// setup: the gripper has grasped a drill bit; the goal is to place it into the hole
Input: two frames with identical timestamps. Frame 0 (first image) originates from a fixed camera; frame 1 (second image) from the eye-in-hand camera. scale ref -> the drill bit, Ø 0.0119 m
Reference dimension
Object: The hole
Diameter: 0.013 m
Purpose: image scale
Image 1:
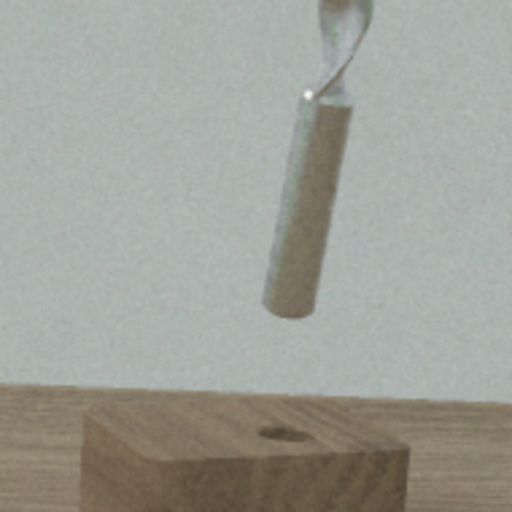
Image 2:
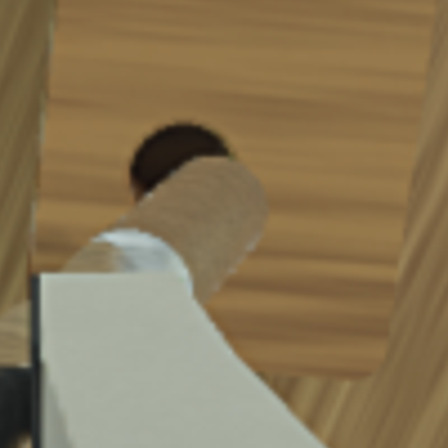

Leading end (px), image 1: (286, 309)
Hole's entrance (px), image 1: (286, 433)
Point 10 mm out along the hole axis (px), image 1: (290, 389)
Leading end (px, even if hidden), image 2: (216, 207)
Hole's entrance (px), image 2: (182, 177)
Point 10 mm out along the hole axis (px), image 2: (188, 191)
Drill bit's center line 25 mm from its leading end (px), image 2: (176, 247)
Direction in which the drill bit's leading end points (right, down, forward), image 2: [0.25, -0.26, 0.93]
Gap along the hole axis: 27.4 mm
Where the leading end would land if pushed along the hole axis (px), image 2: (198, 167)
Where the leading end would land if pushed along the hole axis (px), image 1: (277, 431)
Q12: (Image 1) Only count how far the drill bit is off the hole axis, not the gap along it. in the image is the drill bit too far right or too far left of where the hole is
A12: too far left
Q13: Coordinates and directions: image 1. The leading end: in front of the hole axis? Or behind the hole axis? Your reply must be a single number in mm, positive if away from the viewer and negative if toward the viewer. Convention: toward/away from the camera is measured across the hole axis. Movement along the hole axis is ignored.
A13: 1.1
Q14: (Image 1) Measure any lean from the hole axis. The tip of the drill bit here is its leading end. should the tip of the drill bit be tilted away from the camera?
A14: no
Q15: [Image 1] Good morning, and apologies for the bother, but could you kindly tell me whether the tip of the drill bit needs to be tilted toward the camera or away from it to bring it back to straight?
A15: Toward
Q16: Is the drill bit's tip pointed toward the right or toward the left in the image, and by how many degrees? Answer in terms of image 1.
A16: Toward the left, 6°
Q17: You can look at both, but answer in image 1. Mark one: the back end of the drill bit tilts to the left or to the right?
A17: right
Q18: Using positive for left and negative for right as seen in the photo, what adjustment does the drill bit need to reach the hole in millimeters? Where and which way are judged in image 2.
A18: +1.9 mm
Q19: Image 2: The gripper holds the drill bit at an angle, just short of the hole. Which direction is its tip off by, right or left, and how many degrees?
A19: Right, 14 degrees
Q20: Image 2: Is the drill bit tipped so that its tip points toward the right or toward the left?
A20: Its tip points toward the right.
